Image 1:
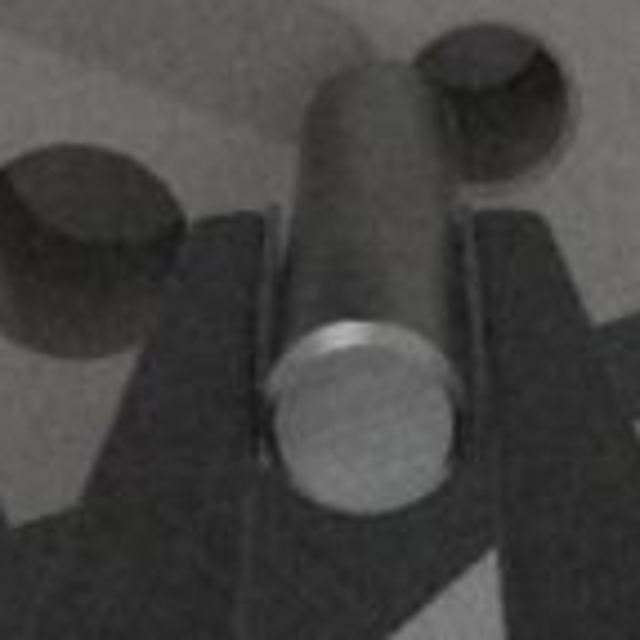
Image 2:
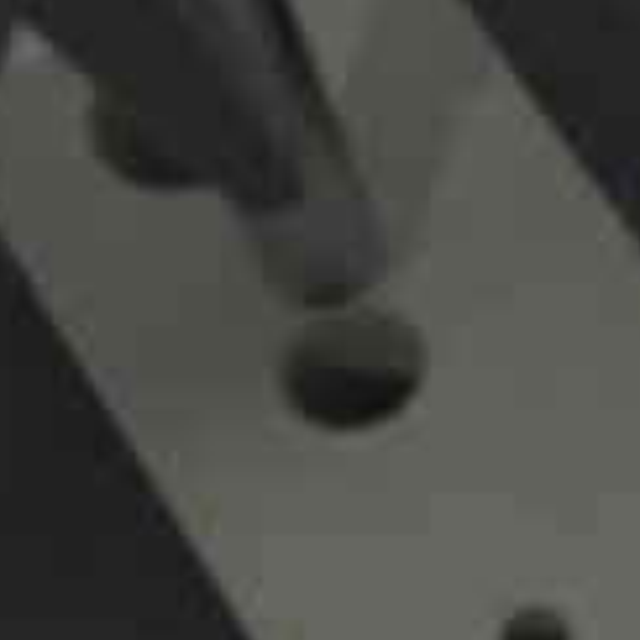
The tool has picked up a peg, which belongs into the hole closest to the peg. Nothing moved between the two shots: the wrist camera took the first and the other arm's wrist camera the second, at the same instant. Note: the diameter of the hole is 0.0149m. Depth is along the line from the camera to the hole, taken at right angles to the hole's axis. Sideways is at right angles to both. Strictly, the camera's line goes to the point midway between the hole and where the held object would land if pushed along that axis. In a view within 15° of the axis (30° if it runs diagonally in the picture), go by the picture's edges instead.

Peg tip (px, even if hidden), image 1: (380, 128)
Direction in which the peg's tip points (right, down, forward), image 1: [0.01, -0.22, 0.97]
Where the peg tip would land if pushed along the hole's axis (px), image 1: (380, 106)
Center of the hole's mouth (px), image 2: (350, 363)
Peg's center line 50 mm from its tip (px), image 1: (364, 406)
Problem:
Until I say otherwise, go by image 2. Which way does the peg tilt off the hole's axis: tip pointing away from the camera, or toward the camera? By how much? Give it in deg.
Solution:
Toward, 1°
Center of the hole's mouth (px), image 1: (484, 108)
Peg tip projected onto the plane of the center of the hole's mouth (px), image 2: (340, 290)
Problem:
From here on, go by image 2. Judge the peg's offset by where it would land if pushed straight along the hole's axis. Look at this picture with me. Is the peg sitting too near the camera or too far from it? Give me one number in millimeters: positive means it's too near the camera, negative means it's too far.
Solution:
-8.7 mm
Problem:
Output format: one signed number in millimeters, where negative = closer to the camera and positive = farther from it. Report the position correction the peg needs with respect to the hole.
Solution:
-8.7
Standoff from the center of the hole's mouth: 5.3 mm
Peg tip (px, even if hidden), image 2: (326, 261)
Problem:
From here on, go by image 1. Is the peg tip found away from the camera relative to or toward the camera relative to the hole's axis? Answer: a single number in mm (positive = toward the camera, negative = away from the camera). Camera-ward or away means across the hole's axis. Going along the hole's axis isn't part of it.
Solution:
0.9
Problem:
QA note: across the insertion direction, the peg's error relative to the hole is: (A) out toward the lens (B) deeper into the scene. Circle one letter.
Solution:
A
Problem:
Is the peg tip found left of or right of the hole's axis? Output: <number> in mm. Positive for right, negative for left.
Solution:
-9.0
